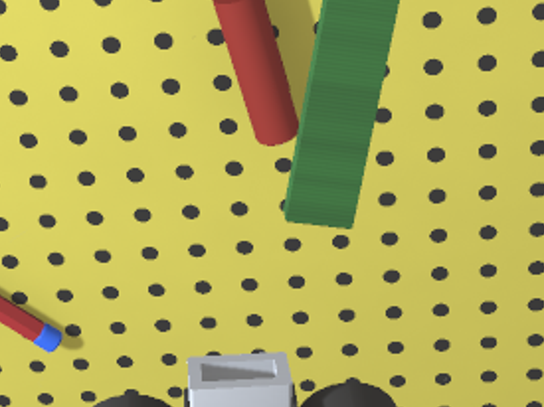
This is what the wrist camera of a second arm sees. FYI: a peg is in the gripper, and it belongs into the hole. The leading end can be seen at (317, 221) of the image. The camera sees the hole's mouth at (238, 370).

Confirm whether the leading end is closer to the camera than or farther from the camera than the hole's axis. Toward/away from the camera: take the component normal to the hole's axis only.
farther
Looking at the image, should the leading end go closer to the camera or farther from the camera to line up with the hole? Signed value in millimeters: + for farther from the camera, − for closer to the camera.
-2
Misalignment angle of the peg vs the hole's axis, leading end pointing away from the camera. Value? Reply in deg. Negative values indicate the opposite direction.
-2
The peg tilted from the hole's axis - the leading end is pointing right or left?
left
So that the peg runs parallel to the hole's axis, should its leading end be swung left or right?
right
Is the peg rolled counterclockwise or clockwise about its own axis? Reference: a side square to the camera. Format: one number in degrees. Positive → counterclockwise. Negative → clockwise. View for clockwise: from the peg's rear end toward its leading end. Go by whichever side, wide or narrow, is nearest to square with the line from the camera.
13
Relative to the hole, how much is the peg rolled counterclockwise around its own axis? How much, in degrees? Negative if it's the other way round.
0
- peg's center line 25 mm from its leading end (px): (358, 10)
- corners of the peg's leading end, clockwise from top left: (282, 212), (348, 220), (352, 230), (285, 222)
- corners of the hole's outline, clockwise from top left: (200, 363), (274, 359), (277, 377), (202, 381)
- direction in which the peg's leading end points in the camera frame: [-0.16, 0.94, 0.29]
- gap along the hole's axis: 18 mm
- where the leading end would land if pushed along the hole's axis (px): (315, 360)
